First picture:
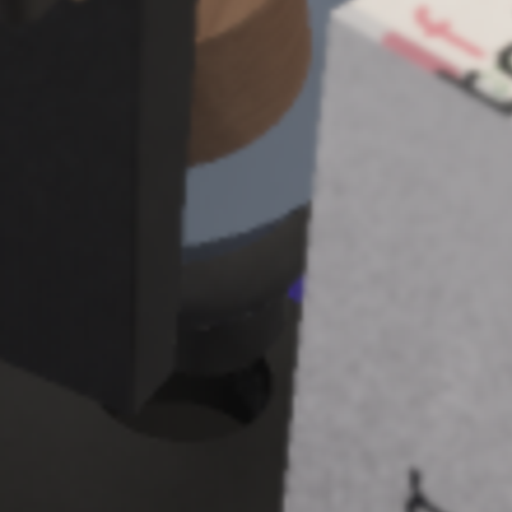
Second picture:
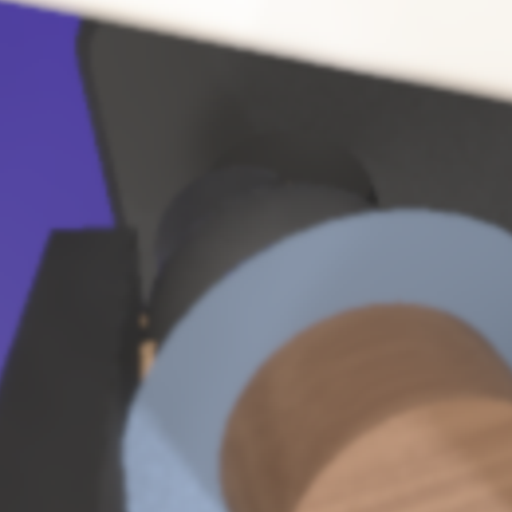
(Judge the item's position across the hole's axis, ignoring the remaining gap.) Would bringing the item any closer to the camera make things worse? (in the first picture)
No
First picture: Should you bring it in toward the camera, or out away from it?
In toward the camera
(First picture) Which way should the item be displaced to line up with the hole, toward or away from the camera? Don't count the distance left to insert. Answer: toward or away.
toward
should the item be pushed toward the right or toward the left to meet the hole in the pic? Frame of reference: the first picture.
toward the left
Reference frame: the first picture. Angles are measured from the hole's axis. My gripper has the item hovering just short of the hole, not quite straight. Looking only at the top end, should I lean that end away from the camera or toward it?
Away from the camera.
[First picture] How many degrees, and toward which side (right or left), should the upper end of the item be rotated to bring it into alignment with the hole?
8° to the right
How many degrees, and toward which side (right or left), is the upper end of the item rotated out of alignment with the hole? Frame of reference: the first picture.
8° to the left
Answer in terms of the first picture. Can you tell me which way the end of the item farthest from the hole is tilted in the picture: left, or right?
Left
